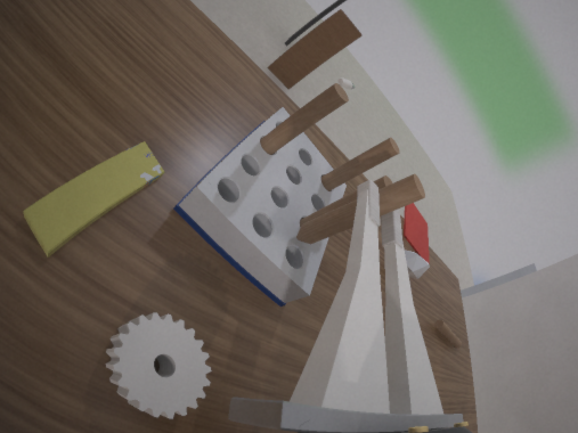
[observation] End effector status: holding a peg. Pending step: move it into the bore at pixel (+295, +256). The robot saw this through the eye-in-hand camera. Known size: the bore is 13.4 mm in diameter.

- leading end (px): [298, 237]
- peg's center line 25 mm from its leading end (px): [332, 223]
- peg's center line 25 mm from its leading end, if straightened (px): [331, 221]
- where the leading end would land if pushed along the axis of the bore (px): [298, 237]
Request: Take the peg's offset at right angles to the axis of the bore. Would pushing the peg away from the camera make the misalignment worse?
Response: Yes
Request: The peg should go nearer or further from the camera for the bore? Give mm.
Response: Nearer, 9 mm.
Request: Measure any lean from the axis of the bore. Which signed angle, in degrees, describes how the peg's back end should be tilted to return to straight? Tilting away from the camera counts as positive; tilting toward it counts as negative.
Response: -1.8°
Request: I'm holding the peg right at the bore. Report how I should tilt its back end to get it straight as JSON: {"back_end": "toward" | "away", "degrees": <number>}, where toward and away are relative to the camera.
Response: {"back_end": "toward", "degrees": 1.8}
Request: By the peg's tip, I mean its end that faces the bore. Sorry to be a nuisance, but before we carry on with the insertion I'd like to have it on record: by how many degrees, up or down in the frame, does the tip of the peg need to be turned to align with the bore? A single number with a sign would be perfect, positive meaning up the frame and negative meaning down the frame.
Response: -2.1°
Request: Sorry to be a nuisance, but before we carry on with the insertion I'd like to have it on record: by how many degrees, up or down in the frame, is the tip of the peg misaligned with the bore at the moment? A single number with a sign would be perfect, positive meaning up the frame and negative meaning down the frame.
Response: +2.1°
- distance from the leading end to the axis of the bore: 13 mm
